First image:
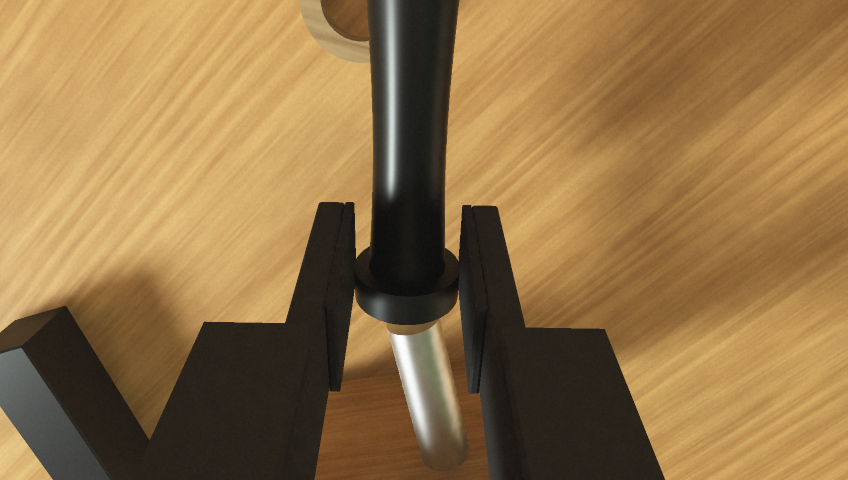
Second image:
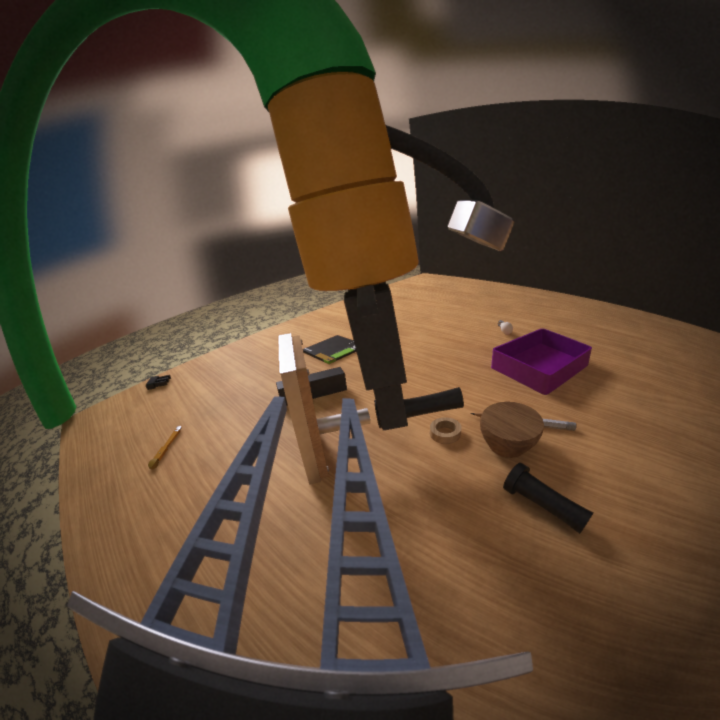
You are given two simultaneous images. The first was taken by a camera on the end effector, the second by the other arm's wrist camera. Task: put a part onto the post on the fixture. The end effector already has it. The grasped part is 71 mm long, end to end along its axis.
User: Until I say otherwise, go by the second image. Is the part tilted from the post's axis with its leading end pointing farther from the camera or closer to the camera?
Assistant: farther

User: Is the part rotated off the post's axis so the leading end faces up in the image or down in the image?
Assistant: up

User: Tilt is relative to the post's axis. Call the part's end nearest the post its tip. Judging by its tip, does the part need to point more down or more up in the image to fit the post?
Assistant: down
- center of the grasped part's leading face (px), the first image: (406,293)
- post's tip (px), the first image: (412,320)
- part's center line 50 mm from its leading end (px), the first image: (410,88)
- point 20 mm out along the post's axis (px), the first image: (394,246)
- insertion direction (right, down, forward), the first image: [0.20, 0.90, 0.39]
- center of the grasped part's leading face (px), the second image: (377,414)
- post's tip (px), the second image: (368,415)
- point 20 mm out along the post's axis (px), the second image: (391,410)
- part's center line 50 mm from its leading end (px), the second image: (436,402)
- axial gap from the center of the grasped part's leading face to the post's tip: 7.5 mm
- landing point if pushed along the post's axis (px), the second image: (368,416)
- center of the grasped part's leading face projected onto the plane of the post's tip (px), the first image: (413,320)

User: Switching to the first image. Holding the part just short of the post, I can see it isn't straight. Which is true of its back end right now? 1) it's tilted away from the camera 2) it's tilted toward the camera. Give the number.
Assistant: 2

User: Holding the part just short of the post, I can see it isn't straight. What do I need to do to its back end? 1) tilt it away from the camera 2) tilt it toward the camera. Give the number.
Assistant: 1
